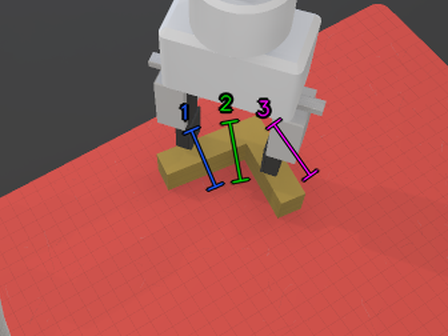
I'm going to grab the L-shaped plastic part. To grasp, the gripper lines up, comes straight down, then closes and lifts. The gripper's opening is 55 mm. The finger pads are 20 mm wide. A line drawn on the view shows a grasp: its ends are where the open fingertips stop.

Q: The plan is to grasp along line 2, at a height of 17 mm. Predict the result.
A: It's held firmly, and lifts cleanly.
